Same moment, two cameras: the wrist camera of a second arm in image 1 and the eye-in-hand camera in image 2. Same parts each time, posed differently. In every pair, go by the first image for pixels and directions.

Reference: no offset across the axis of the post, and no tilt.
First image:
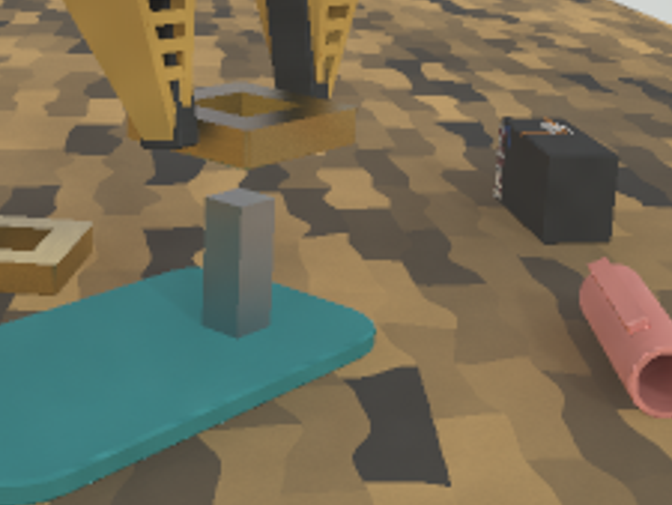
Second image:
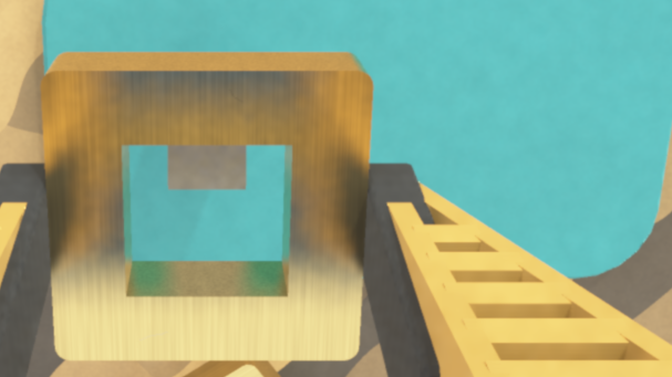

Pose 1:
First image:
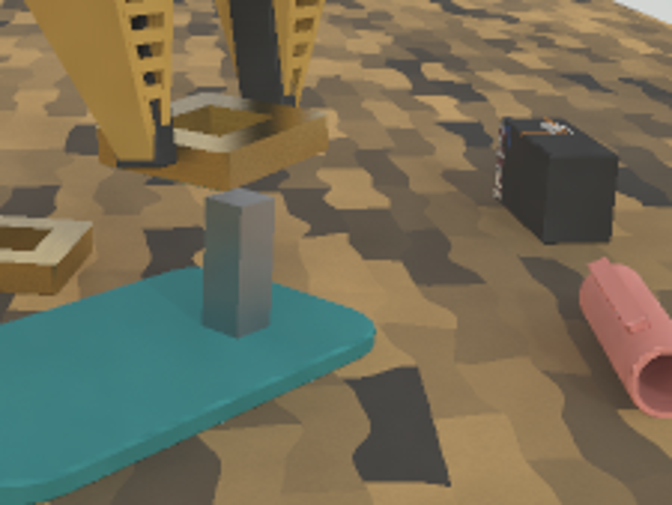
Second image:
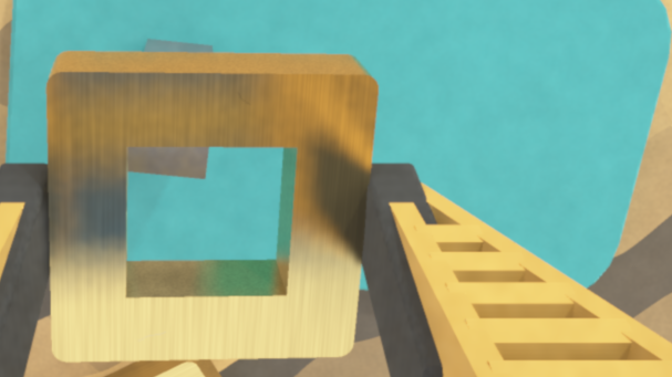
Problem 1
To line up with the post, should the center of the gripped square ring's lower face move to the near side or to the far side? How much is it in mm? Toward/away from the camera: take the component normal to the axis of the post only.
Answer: Far side, 1 mm
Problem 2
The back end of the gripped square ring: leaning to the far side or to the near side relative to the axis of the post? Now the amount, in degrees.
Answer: Near side, 3°
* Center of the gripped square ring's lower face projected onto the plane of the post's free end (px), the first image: (214, 198)
